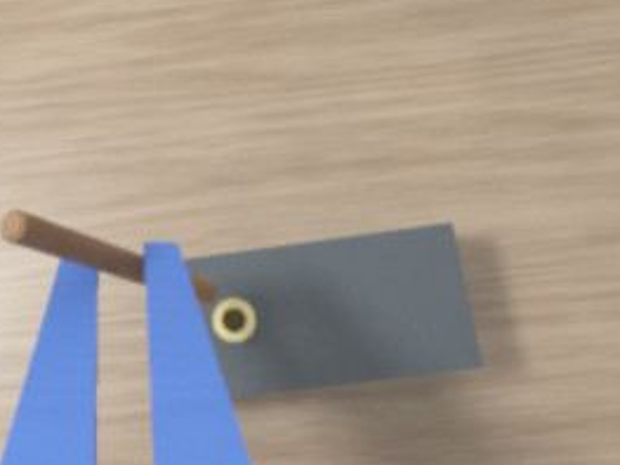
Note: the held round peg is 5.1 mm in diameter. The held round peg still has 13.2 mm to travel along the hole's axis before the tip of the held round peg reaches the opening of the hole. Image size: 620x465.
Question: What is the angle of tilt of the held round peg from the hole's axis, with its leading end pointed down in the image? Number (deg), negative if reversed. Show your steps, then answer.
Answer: Leading end at [207, 292]
50 mm back along its center line: [63, 242]
If it were straight, that would be at [189, 268]
The difference has a component of 30.7 px up in the image
At about 6.42 px/mm, that's 30.7 / 6.42 = 4.8 mm
Its top leans asin(4.8 / 50) = 6° that way, so its leading end points down in the image
Answer: 6
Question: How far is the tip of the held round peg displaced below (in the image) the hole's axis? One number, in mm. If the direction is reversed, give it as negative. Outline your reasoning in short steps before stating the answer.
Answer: Leading end at [207, 292], hole at [233, 320]
Gap along the axis ≈ 13.2 mm
Pushed straight in, it lands at [210, 297]
Its miss has a component of 22.9 px up in the image
Scale that way ≈ 4.67 px/mm
Offset = 22.9 / 4.67 = 4.9 mm
Answer: -4.9
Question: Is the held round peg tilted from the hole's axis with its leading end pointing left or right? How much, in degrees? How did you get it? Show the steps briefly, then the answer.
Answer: Leading end at [207, 292]
50 mm back along its center line: [63, 242]
If it were straight, that would be at [189, 268]
The difference has a component of 131.0 px left
At about 6.34 px/mm, that's 131.0 / 6.34 = 20.7 mm
Its top leans asin(20.7 / 50) = 24° that way, so its leading end points right
Answer: 24° right
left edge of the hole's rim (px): [221, 320]
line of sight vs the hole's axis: 3°
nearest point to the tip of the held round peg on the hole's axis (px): [232, 317]
